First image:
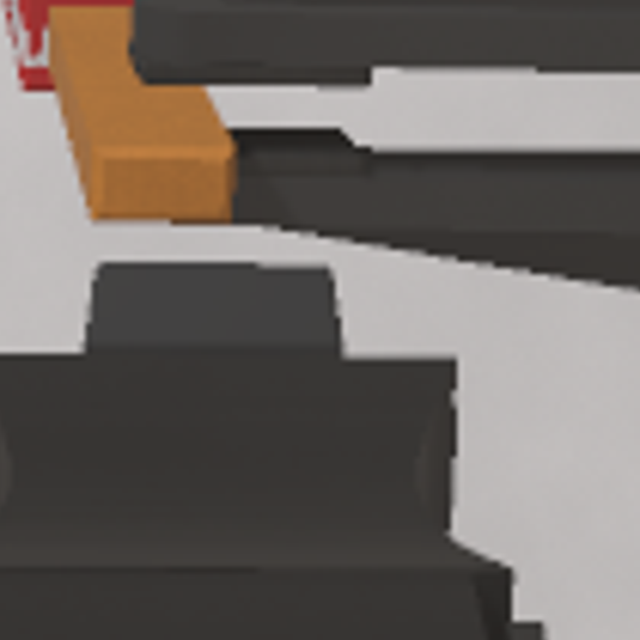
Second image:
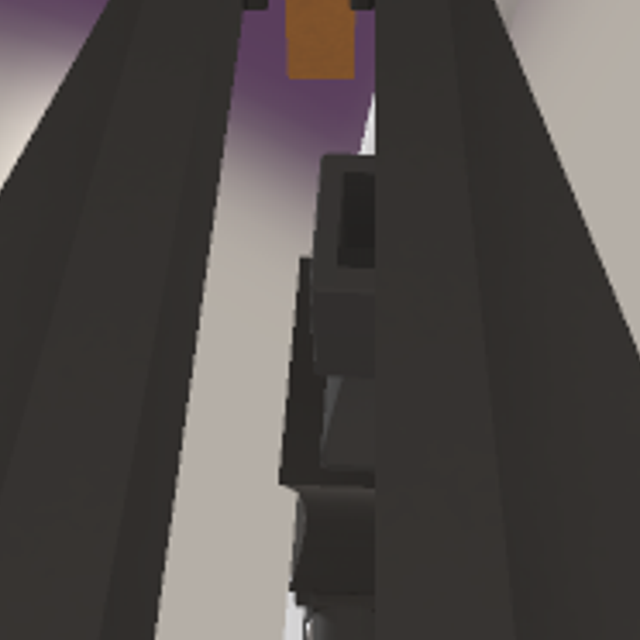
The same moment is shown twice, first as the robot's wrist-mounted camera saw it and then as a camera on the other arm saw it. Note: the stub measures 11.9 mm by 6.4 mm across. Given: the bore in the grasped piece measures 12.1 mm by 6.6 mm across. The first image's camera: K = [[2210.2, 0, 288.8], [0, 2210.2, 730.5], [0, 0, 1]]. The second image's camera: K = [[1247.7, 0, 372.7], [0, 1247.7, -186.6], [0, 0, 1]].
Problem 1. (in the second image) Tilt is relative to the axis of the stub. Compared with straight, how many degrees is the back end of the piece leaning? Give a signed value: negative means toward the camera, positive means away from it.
+7°

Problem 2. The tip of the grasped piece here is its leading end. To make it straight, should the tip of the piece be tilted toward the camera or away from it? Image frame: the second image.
The tip should be tilted 7° away from the camera.

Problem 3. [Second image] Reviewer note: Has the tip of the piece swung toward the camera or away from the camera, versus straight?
The tip has swung 7° toward the camera.

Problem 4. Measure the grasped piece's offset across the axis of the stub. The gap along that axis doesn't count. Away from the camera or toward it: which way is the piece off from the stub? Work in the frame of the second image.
toward

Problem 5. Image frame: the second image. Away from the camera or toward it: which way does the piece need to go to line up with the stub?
away

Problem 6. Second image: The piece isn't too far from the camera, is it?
No, it isn't.

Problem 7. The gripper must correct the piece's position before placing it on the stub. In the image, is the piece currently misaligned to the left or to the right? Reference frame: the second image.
To the right

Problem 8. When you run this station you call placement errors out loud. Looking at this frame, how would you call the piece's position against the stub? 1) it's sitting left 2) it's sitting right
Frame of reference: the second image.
2
